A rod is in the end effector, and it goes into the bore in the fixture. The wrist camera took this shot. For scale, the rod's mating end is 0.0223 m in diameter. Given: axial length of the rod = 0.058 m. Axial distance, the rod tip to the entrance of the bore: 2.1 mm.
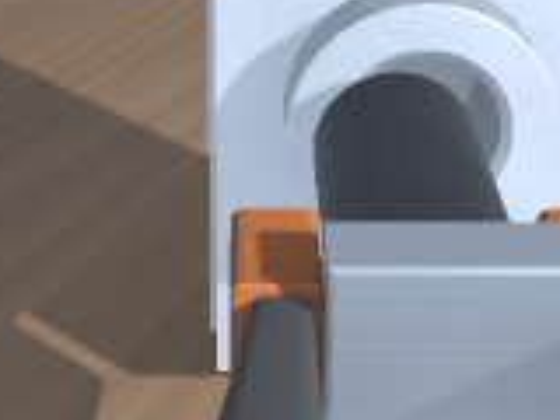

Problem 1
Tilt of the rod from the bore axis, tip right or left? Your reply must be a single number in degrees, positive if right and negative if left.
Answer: 0
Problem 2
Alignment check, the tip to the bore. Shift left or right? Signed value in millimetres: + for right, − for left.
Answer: 4.3
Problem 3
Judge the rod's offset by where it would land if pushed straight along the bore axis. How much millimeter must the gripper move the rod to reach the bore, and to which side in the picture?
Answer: 4.3 mm to the right
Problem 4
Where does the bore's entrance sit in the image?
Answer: (422, 136)
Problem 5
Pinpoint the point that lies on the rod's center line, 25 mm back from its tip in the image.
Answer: (412, 225)
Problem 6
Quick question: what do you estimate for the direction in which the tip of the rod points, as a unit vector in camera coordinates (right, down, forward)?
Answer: [-0.02, -0.40, 0.91]
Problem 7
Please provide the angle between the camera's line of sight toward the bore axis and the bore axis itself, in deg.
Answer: 25
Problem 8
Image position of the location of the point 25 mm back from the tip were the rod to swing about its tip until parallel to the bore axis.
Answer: (412, 225)
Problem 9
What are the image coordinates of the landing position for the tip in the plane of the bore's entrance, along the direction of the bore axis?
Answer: (390, 136)
